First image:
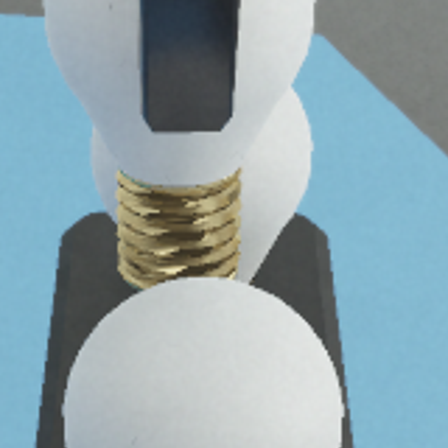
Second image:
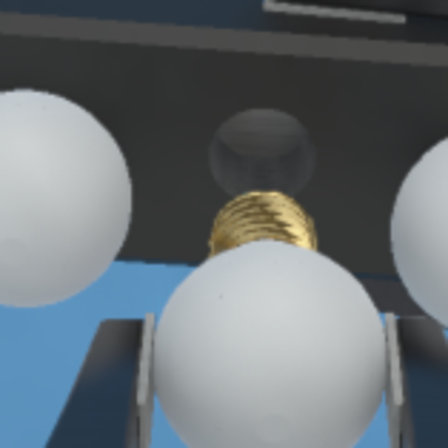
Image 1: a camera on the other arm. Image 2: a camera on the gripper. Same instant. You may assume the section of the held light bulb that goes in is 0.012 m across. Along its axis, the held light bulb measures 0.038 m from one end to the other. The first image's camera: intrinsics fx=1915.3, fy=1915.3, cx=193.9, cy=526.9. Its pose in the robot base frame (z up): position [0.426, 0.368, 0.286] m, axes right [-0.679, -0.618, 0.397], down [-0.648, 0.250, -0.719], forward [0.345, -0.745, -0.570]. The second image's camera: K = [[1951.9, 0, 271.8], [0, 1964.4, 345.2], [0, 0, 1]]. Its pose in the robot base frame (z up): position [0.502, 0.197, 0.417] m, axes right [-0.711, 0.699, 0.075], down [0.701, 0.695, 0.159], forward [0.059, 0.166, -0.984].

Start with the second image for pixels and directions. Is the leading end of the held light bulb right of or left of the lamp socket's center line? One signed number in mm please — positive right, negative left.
0.1
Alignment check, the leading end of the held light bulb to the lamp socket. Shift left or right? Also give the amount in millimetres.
left, 0.1 mm
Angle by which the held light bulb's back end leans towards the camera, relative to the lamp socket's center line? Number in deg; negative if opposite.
0
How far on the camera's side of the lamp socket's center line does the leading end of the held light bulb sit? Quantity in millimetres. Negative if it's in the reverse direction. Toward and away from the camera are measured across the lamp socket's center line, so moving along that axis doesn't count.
-2.2
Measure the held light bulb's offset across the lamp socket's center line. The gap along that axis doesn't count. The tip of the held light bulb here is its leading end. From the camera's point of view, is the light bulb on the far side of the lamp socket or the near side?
The far side
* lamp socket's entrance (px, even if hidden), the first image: (201, 396)
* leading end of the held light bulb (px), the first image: (179, 269)
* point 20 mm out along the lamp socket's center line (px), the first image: (202, 218)
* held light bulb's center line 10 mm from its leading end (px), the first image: (179, 175)
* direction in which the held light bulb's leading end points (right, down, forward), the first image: [-0.01, 0.79, 0.61]
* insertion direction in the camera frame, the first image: [0.00, 0.81, 0.58]
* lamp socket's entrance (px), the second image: (262, 157)
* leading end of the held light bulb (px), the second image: (262, 234)
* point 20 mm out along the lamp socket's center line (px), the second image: (261, 240)
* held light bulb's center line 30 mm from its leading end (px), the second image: (271, 381)
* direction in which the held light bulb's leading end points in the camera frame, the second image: [-0.03, -0.53, 0.85]
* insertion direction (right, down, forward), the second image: [0.00, -0.54, 0.84]
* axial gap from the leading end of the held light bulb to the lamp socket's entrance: 14.7 mm
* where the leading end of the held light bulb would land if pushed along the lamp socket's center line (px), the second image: (263, 174)
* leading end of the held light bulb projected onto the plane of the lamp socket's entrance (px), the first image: (179, 398)
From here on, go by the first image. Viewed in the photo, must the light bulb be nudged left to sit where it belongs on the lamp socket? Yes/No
No
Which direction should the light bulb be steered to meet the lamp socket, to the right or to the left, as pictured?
It should be steered to the right.
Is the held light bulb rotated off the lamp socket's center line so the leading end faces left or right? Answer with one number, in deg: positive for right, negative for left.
0
